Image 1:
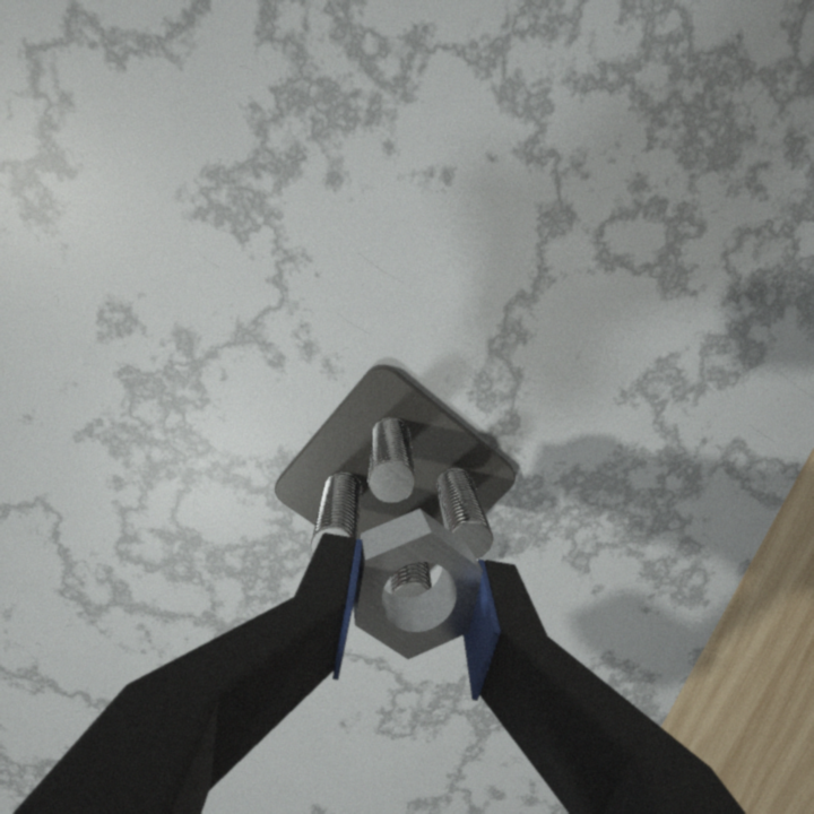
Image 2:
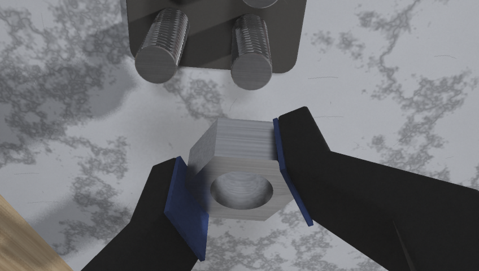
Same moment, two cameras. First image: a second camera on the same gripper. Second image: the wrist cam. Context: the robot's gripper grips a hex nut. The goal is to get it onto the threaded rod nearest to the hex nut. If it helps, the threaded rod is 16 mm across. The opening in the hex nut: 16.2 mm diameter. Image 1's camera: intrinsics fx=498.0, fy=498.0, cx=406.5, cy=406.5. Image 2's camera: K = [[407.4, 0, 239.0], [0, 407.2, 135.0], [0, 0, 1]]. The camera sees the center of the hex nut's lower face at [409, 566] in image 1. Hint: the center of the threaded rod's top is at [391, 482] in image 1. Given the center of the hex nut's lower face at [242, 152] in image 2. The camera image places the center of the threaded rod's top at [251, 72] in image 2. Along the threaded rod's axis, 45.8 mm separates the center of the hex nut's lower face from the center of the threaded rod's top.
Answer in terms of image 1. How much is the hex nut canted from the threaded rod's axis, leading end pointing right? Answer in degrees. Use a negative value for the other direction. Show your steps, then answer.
Leading end at [409, 566]
10 mm back along its center line: [416, 588]
If it were straight, that would be at [411, 593]
The difference has a component of 5.8 px right
At about 4.53 px/mm, that's 5.8 / 4.53 = 1.3 mm
Its rear end leans asin(1.3 / 10) = 7° that way, so its leading end points left
So: -7
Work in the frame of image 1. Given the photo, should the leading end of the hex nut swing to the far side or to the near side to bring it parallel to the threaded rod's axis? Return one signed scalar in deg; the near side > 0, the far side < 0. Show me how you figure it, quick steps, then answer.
Leading end at [409, 566]
10 mm back along its center line: [416, 588]
If it were straight, that would be at [411, 593]
The difference has a component of 4.8 px to the near side
At about 3.82 px/mm, that's 4.8 / 3.82 = 1.3 mm
Its rear end leans asin(1.3 / 10) = 7° that way, so its leading end points to the far side
So: 7
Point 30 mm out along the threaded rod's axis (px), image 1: [392, 531]
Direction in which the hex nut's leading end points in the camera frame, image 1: [-0.16, -0.17, 0.97]
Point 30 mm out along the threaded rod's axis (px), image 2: [253, 115]
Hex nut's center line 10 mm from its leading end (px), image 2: [242, 180]
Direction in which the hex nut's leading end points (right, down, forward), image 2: [0.03, -0.71, 0.71]
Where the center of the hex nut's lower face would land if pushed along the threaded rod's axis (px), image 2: [242, 78]
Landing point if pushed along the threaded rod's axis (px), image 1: [403, 482]
